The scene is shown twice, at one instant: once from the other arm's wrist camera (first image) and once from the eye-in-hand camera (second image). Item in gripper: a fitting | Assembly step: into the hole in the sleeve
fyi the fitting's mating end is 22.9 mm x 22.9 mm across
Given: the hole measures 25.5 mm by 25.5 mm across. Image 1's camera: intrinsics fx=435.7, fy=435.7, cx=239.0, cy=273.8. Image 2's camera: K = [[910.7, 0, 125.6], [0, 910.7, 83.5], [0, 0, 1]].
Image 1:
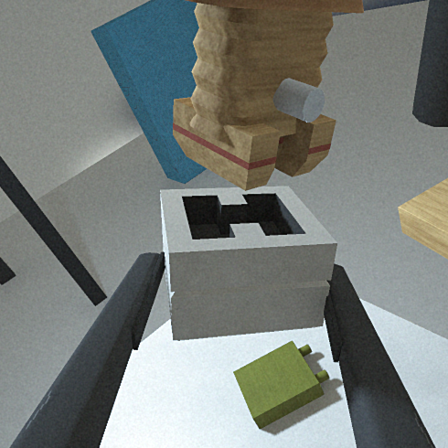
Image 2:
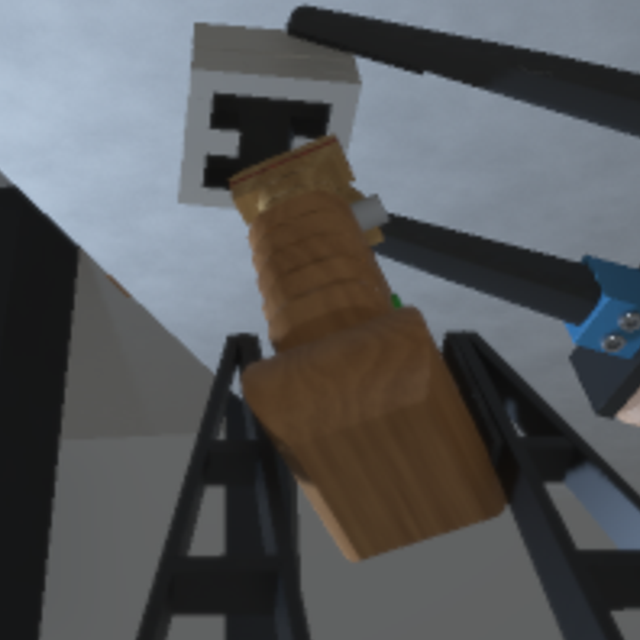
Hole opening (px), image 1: (239, 213)
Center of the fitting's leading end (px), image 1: (248, 164)
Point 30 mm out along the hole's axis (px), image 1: (245, 78)
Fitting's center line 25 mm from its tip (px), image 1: (265, 31)
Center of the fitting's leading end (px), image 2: (299, 187)
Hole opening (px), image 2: (265, 147)
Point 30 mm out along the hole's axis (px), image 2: (270, 234)
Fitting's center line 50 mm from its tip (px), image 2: (355, 366)
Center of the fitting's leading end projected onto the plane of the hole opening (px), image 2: (294, 149)
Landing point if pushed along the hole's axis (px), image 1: (245, 224)
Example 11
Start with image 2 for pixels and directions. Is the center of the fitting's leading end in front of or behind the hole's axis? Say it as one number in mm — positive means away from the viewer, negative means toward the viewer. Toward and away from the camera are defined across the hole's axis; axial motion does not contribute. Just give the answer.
+1
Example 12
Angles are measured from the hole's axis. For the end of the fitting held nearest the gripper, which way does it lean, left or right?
right
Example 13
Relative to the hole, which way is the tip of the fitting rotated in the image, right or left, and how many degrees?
Left, 6 degrees
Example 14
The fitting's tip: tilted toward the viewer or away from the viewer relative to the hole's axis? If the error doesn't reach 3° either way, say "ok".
ok
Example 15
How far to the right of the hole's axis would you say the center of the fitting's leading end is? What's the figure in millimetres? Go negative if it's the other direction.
+6
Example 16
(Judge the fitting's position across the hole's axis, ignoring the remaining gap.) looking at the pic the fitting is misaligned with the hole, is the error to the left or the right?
to the right
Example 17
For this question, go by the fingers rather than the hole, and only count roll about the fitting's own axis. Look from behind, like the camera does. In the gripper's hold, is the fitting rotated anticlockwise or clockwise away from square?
It's rotated anticlockwise by 27 degrees.
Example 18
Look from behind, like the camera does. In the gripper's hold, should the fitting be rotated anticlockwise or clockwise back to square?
It should be rotated clockwise by 27 degrees.
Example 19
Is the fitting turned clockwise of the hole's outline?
No.
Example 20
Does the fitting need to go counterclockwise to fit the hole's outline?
No
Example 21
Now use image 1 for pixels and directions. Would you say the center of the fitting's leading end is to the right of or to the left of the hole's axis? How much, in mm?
Right, 2 mm
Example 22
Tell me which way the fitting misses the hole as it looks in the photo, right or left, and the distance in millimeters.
Right, 2 millimeters
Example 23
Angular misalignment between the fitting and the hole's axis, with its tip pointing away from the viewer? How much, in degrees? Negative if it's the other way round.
+5
